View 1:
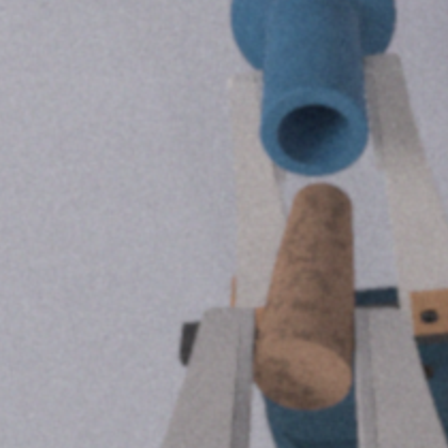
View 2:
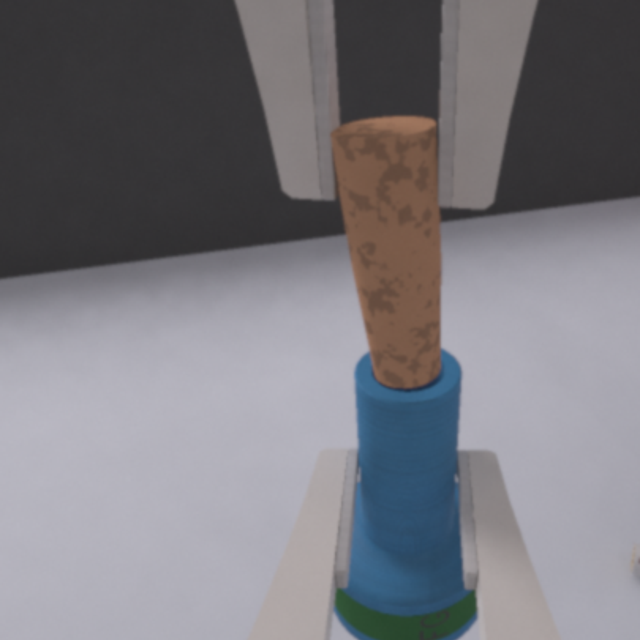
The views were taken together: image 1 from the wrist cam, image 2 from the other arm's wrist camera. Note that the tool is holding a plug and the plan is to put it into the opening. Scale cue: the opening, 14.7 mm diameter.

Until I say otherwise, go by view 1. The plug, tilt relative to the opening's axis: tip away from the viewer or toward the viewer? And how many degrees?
Away, 3°

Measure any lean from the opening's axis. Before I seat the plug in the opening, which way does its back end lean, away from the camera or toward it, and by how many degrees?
Toward the camera, by 3 degrees.

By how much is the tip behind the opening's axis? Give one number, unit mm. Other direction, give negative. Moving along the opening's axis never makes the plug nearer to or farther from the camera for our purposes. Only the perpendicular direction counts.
11.2

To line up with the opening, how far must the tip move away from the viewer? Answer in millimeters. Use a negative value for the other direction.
-11.2

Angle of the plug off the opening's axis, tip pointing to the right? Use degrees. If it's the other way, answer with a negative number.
5

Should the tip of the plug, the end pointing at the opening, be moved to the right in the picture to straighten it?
No
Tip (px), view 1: [322, 206]
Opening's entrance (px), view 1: [314, 135]
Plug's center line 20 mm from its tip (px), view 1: [313, 278]
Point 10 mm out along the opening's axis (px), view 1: [314, 167]
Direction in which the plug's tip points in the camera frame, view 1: [0.12, -0.54, 0.83]
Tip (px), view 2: [407, 369]
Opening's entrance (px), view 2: [408, 369]
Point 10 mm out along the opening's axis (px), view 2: [408, 326]
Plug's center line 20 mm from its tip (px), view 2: [396, 264]
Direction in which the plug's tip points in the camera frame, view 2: [0.08, 0.88, 0.47]
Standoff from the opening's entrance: 8.1 mm
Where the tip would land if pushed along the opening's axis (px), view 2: [407, 405]
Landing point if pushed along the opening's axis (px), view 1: [321, 180]

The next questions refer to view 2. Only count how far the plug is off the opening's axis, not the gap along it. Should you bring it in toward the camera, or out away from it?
Out away from it

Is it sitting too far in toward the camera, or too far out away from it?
Too far in toward the camera
